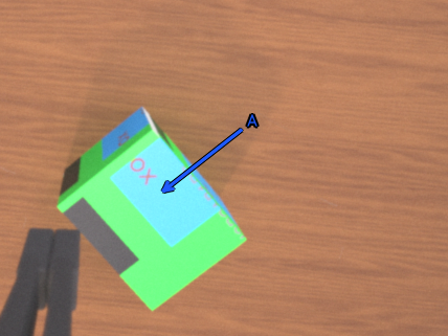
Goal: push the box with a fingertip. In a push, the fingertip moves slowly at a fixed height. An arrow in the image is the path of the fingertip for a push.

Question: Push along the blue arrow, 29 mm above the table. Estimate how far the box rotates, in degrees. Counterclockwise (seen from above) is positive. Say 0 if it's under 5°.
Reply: 0
